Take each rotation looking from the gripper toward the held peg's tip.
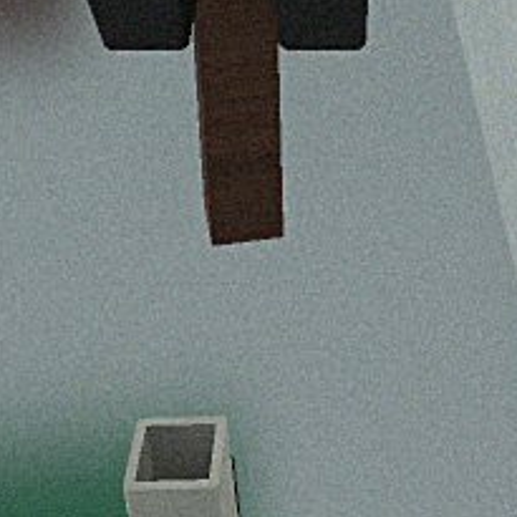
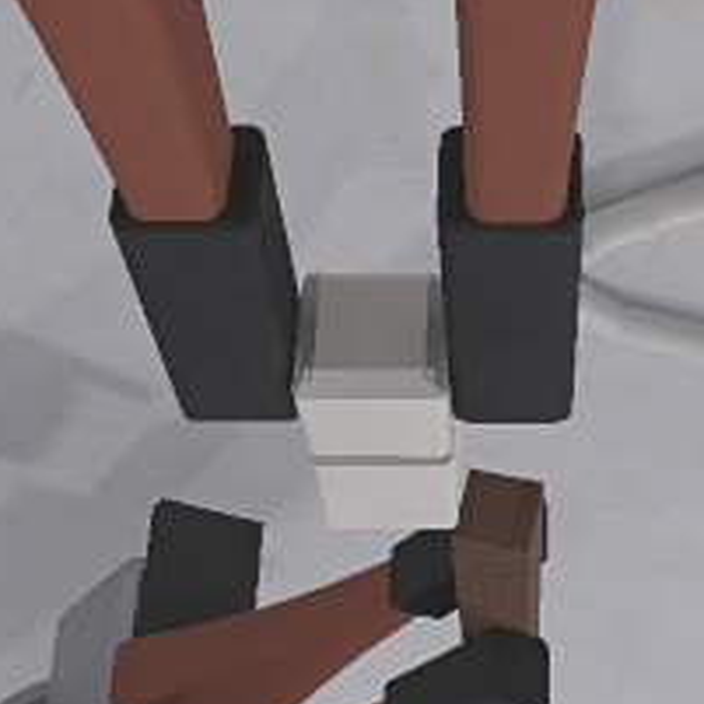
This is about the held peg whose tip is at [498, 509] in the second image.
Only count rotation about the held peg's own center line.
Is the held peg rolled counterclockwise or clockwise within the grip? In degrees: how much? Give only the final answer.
Counterclockwise, 12°
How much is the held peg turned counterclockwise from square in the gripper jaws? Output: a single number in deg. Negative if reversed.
12
